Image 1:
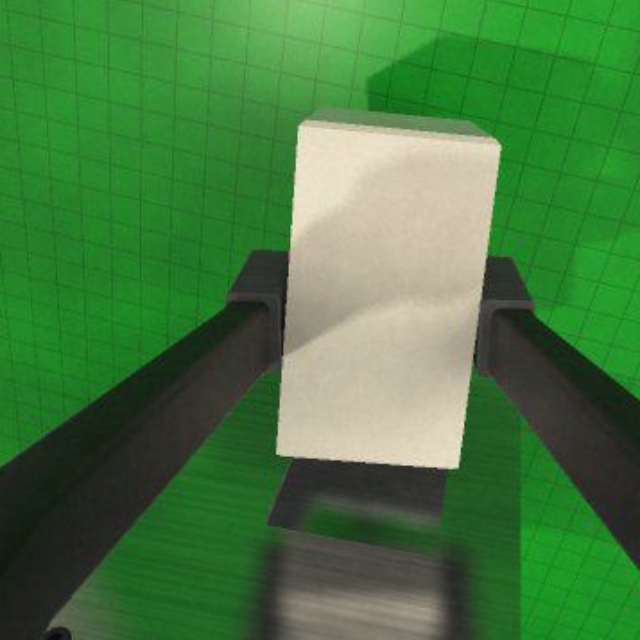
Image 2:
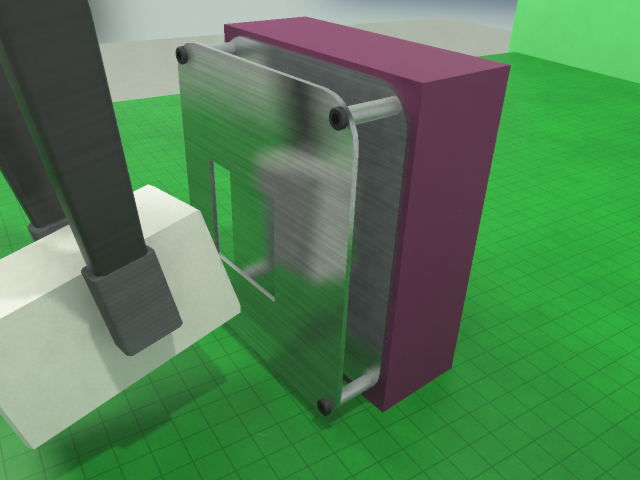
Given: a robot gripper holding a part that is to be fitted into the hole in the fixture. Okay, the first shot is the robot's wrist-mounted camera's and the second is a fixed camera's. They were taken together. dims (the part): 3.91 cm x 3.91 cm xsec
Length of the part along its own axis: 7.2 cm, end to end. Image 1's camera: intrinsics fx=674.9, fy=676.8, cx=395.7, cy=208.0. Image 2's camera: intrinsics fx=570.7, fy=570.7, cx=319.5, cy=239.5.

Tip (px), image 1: (368, 418)
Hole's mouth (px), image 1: (366, 472)
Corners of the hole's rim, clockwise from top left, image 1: (312, 405), (452, 428), (436, 557), (264, 524)
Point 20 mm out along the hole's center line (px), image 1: (370, 412)
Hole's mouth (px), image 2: (241, 229)
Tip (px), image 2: (196, 244)
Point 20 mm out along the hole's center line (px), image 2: (190, 246)
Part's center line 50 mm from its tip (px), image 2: (54, 327)
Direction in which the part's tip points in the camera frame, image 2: [0.76, -0.49, 0.42]
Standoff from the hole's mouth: 18 mm
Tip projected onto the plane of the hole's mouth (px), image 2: (241, 229)
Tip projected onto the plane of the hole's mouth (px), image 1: (366, 472)
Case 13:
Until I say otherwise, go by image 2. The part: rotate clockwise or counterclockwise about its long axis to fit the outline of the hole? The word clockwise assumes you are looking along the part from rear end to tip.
Clockwise
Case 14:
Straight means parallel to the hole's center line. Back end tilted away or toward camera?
away
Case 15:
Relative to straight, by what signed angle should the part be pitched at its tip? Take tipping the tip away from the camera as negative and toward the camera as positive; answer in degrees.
-7.8°
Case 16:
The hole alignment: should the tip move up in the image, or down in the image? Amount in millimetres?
0 mm
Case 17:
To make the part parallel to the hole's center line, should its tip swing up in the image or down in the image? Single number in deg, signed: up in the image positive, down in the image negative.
-11.6
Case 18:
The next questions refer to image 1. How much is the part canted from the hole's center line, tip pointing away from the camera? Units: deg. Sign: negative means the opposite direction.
-13.7
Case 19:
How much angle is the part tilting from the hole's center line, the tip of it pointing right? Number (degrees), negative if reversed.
-2.4
